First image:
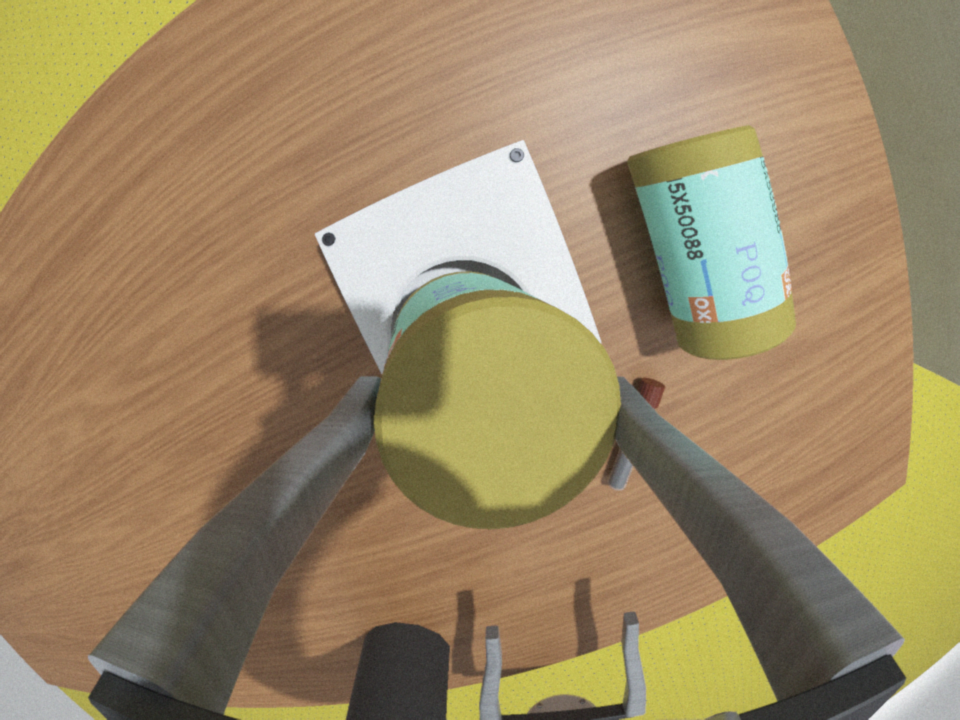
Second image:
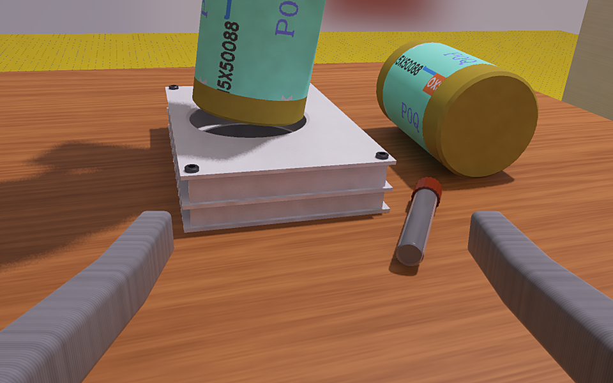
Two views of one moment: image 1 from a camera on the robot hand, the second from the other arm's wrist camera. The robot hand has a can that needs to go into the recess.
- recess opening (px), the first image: x=463, y=333
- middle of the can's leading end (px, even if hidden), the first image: x=463, y=342
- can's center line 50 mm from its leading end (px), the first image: x=478, y=372
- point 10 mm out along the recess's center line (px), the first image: x=462, y=339
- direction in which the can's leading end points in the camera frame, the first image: [-0.14, -0.25, 0.96]
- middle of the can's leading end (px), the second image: x=248, y=108
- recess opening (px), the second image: x=248, y=116
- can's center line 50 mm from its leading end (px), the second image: x=261, y=22
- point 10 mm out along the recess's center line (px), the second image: x=248, y=100
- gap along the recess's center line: 6 mm
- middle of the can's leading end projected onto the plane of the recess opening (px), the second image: x=248, y=117
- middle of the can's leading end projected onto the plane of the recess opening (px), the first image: x=464, y=338
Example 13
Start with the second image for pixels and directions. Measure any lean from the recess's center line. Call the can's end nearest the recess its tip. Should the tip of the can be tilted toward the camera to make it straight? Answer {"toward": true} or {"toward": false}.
{"toward": false}
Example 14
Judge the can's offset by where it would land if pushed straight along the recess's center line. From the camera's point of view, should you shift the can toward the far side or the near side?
The far side
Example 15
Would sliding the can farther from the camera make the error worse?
No
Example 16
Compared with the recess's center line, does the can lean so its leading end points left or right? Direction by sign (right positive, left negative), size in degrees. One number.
-8
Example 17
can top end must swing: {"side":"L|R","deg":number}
{"side":"L","deg":8}
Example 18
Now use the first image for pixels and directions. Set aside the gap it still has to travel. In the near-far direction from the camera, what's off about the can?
It's too far from the camera.
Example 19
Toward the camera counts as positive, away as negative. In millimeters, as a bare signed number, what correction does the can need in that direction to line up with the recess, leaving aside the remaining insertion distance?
2
